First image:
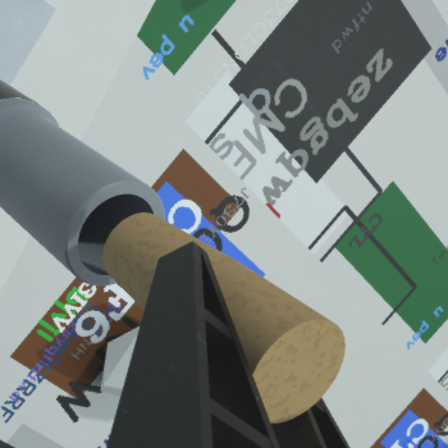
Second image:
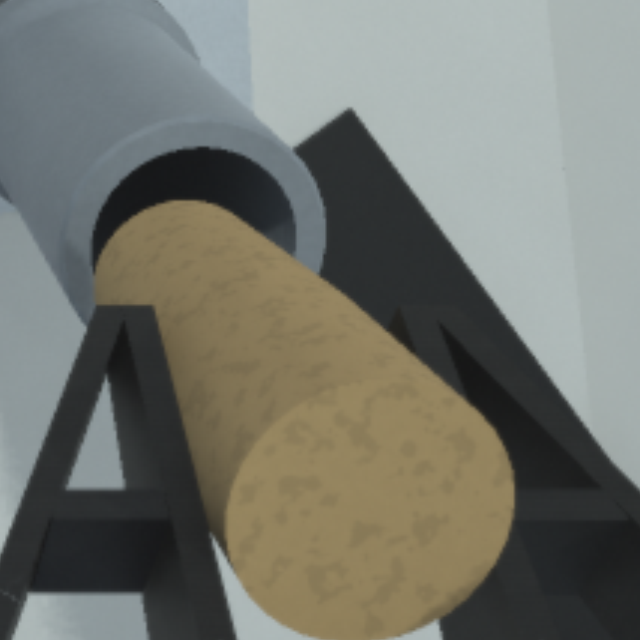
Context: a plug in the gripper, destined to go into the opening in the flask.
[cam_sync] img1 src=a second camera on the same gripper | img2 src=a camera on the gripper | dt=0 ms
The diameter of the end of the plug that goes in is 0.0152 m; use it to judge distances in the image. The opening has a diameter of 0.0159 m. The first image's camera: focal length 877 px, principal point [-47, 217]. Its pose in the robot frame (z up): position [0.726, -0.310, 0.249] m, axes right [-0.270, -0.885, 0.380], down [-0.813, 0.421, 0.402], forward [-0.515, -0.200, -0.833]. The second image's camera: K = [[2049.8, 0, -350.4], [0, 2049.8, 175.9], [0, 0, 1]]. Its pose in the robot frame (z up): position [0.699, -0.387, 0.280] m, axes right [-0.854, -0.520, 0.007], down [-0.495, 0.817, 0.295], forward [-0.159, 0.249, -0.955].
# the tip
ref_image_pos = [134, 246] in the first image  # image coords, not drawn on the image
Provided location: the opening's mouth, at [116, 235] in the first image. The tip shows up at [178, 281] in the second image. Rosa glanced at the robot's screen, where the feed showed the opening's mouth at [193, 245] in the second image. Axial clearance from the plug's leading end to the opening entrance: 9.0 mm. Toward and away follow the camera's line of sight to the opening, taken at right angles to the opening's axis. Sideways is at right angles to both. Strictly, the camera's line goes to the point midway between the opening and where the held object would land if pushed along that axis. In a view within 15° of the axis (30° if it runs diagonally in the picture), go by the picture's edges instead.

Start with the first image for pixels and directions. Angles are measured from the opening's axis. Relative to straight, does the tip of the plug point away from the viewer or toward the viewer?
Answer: toward

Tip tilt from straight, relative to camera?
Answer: 2° toward the camera.

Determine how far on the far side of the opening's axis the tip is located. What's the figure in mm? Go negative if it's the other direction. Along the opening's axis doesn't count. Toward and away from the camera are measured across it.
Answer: -3.4

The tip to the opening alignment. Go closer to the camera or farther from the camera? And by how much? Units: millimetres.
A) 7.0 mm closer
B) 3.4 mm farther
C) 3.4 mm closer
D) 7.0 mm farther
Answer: B

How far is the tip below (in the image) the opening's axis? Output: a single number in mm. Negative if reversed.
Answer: -0.3
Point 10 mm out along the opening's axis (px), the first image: [148, 260]
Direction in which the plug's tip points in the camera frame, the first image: [-0.40, -0.41, 0.82]
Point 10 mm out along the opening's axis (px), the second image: [229, 290]
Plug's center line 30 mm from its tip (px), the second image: [322, 455]
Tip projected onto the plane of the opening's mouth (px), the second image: [149, 241]
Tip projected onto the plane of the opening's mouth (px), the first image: [106, 224]
